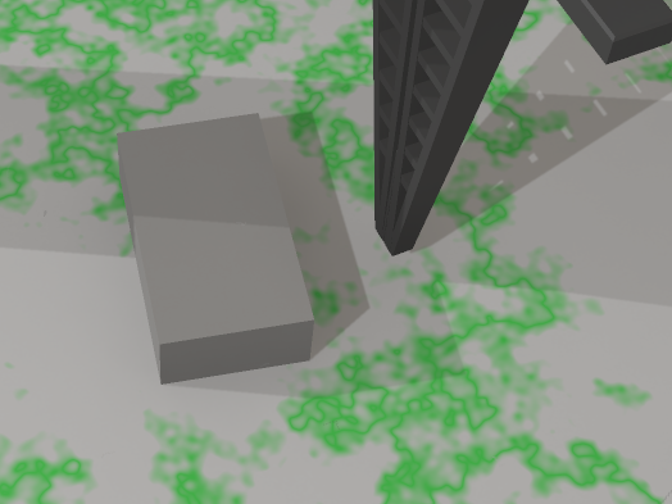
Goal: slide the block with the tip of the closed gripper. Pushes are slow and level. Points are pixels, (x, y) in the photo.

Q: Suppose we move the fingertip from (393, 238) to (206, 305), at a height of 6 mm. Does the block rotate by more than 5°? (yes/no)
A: yes
